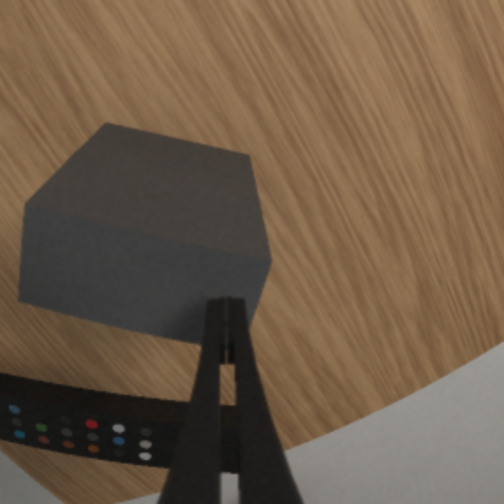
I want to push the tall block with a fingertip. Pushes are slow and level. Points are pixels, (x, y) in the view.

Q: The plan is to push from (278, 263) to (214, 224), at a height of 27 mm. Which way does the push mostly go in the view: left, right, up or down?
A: left

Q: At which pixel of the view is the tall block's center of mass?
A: (157, 213)

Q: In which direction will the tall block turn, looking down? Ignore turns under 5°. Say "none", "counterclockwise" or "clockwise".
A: none
